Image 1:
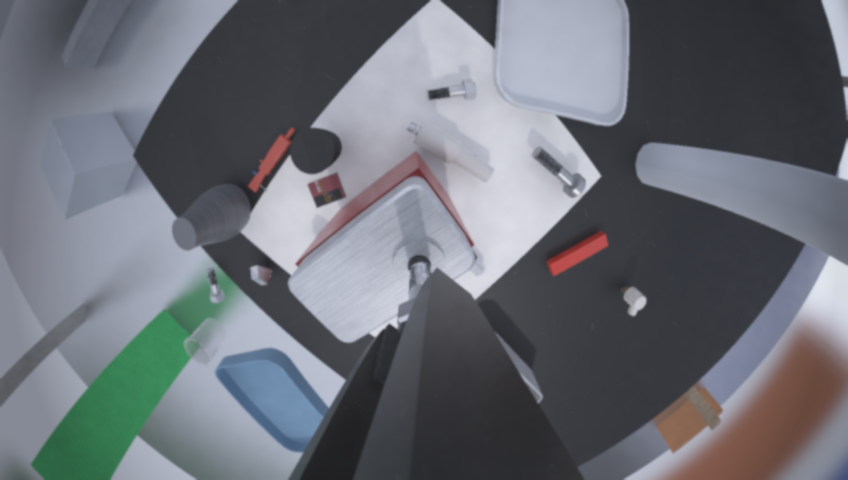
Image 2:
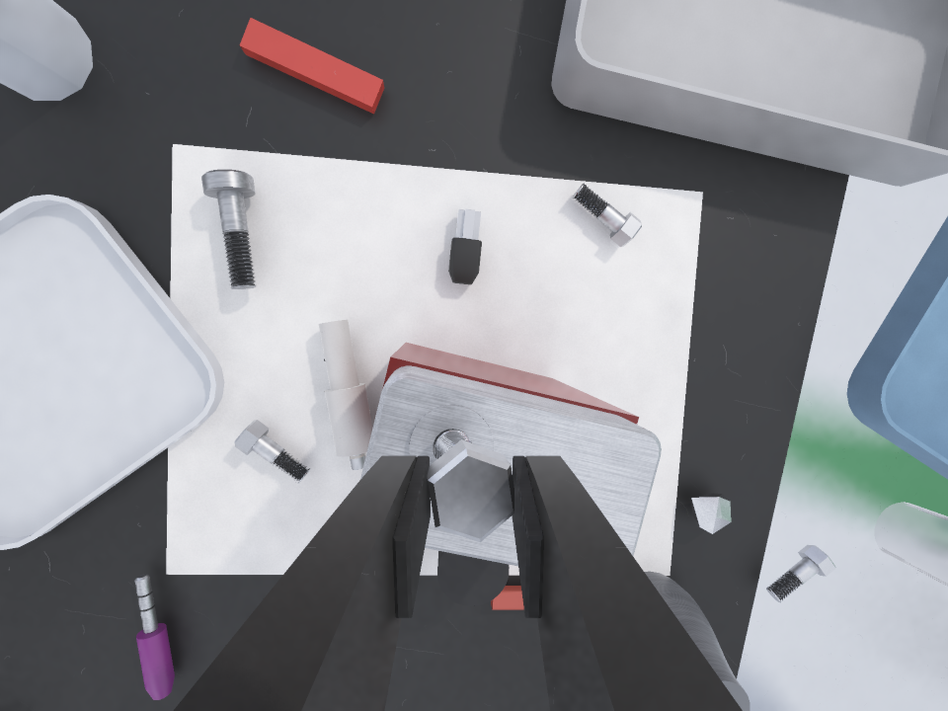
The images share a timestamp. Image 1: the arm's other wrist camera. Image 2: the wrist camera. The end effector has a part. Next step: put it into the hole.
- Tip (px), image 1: [421, 272]
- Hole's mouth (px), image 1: [419, 265]
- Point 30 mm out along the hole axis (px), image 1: [421, 304]
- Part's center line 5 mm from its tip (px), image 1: [421, 278]
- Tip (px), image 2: [453, 448]
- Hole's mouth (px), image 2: [452, 447]
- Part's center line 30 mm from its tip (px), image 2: [468, 483]
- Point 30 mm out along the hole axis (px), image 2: [459, 484]
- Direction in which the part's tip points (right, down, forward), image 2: [-0.15, -0.06, 0.99]
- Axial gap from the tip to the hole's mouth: 4.6 mm
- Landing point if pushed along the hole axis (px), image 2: [452, 443]
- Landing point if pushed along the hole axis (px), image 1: [421, 267]
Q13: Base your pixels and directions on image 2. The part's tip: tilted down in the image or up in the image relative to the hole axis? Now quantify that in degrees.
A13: Down, 1 degree
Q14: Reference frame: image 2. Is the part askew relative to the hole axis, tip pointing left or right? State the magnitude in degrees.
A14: Left, 3 degrees
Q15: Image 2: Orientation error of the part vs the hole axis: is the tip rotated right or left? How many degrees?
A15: Left, 3 degrees
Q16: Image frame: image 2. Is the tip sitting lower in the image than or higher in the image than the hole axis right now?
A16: Higher
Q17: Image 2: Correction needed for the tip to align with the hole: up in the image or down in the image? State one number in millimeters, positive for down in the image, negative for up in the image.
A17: 1.0
